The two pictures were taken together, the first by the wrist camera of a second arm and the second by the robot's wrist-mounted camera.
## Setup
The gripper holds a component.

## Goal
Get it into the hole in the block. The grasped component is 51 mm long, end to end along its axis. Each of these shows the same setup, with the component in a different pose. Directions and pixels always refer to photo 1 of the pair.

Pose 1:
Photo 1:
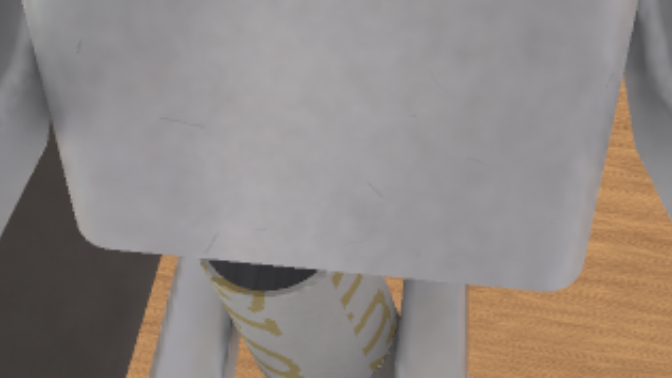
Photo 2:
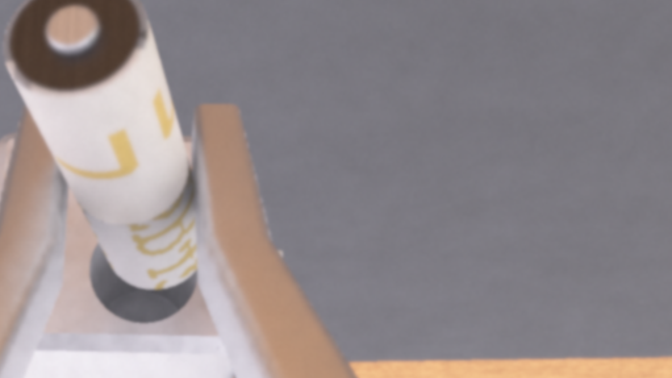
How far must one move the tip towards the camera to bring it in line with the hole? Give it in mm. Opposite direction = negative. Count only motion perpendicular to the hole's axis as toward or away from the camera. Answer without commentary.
+0.3
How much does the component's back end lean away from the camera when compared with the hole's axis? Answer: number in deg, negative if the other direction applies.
0
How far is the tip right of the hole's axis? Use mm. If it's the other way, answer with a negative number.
-1.7
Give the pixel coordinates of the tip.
[272, 219]
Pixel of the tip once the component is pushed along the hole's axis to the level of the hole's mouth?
[267, 143]
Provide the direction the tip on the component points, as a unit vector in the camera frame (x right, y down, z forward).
[-0.20, -0.64, -0.74]

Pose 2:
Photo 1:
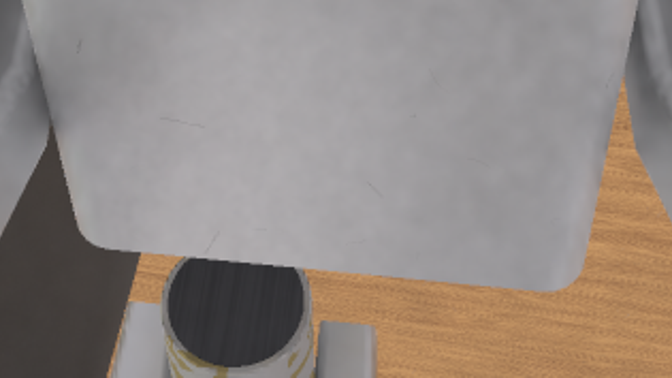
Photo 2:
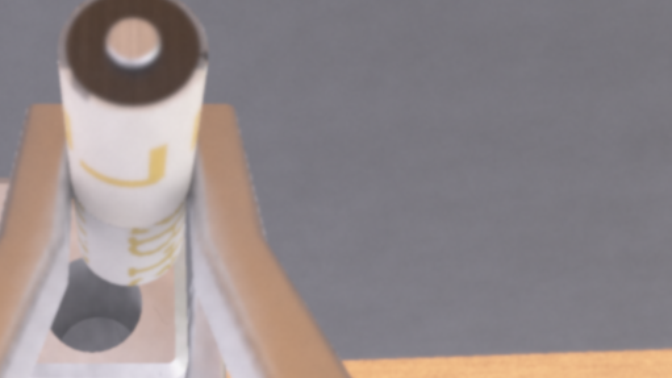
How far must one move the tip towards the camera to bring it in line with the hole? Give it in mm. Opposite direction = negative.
+1.7
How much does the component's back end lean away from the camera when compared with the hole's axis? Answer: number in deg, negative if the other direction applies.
0
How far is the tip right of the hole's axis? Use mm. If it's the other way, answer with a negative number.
-5.6
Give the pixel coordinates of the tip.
[235, 300]
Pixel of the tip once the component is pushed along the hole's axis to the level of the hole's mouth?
[216, 134]
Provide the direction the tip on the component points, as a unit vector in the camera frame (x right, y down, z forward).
[-0.01, -0.67, -0.74]

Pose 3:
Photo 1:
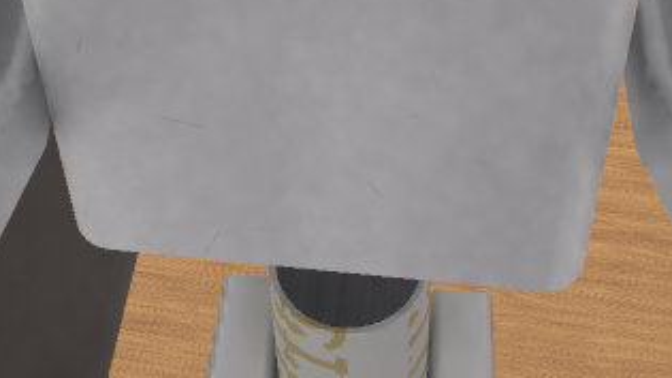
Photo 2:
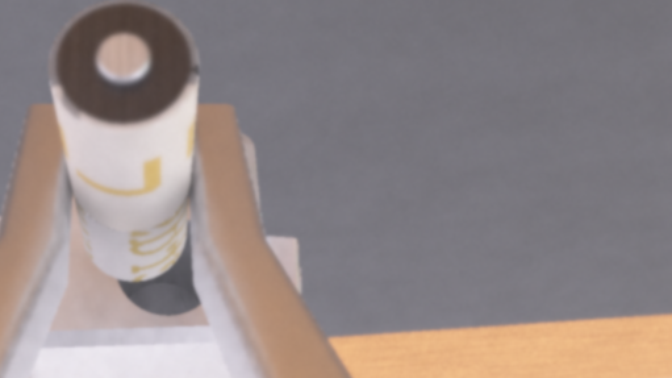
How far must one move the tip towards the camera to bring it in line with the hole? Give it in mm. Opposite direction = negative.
-1.4
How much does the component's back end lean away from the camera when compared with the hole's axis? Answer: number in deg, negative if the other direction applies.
-2
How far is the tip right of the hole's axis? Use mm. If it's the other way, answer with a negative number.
+4.8
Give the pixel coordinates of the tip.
[348, 259]
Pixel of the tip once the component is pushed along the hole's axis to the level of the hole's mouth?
[348, 158]
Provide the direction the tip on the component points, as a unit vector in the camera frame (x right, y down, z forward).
[-0.03, -0.70, -0.72]

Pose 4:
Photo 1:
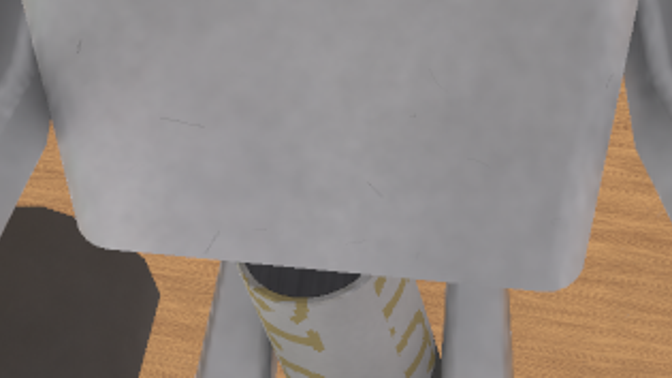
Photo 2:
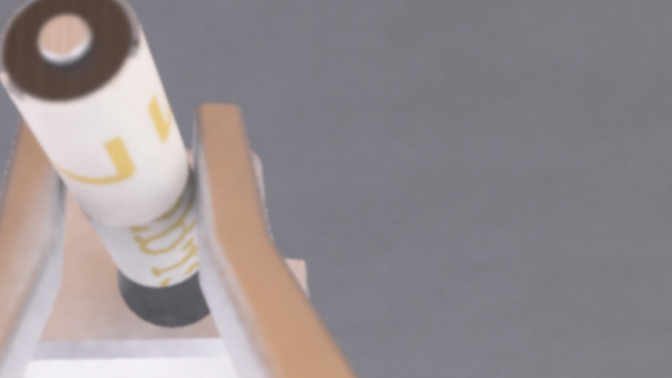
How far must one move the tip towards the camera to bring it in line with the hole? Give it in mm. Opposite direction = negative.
-0.5
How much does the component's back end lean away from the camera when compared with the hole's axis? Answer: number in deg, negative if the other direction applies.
-6
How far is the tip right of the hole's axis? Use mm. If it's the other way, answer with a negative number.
+1.7
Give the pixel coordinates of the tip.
[312, 230]
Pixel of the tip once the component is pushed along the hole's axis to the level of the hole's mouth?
[309, 149]
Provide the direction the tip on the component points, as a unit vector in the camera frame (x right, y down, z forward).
[-0.21, -0.72, -0.66]

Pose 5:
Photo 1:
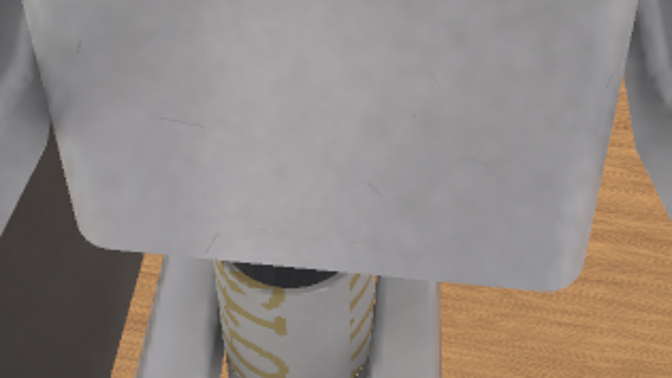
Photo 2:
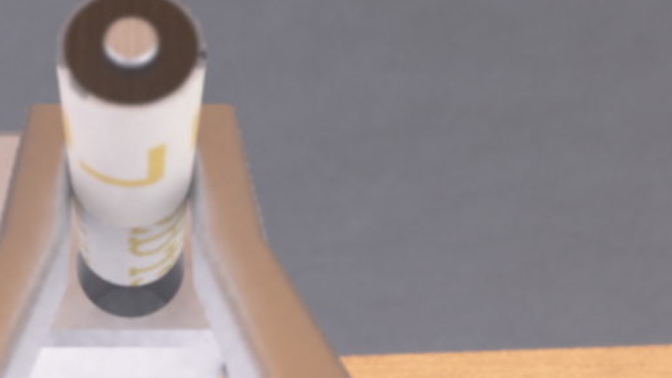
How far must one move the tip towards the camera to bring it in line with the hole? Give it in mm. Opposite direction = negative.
0.0
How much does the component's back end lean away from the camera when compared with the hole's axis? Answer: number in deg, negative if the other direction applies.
0
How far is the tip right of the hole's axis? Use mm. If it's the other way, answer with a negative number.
0.0
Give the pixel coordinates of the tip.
[291, 218]
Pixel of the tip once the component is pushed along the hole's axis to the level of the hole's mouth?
[287, 145]
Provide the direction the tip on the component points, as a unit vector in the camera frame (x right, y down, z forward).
[-0.01, -0.67, -0.74]
